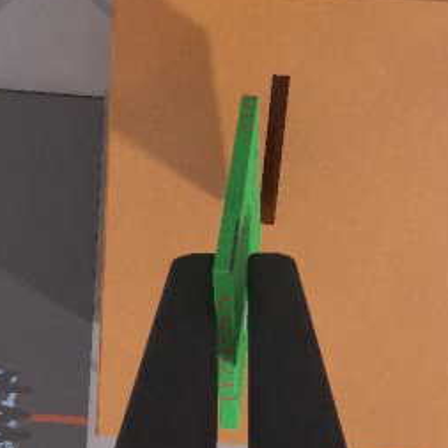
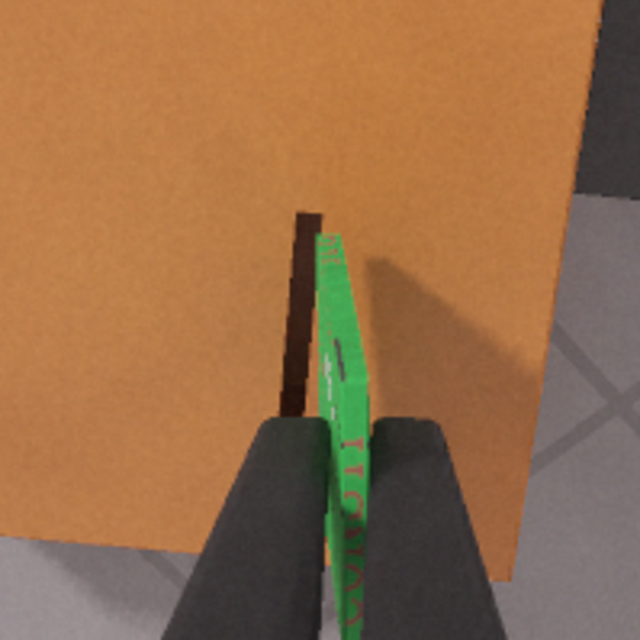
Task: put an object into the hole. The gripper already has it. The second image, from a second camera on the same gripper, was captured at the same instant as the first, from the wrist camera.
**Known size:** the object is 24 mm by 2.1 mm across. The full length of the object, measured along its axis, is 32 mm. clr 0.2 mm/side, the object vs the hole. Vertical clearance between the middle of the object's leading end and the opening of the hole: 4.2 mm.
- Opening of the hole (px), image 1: (273, 151)
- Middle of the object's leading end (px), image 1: (251, 167)
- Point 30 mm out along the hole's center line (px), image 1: (280, 300)
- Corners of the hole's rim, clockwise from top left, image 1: (272, 74), (290, 75), (274, 225), (257, 223)
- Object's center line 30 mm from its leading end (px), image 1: (228, 340)
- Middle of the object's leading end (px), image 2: (329, 360)
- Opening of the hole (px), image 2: (298, 334)
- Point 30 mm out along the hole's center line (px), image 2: (280, 508)
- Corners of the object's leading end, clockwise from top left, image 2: (316, 233), (340, 233), (342, 480), (320, 481)
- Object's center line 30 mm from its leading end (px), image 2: (354, 513)
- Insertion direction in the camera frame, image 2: [0.00, -0.52, 0.86]
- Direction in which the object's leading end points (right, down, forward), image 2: [-0.10, -0.44, 0.89]
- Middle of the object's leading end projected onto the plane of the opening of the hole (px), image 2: (331, 338)
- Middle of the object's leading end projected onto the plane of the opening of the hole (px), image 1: (251, 149)
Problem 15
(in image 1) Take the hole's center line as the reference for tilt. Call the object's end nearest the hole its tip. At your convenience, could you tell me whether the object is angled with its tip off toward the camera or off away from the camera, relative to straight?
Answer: Toward
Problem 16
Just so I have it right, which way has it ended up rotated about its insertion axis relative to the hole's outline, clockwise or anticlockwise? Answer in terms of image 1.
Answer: Anticlockwise
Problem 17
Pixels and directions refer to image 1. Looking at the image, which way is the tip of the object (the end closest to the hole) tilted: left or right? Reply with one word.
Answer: right
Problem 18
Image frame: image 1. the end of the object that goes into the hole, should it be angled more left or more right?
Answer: left
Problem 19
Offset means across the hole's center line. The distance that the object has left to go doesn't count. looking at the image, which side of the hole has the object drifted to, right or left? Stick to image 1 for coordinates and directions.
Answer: left
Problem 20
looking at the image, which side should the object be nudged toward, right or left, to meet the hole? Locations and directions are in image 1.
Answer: right
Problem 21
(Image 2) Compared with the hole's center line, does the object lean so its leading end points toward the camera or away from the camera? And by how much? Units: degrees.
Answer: Away, 5°
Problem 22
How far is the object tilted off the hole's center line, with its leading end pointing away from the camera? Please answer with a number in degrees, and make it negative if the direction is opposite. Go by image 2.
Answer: 5
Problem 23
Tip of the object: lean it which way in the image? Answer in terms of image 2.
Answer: Right
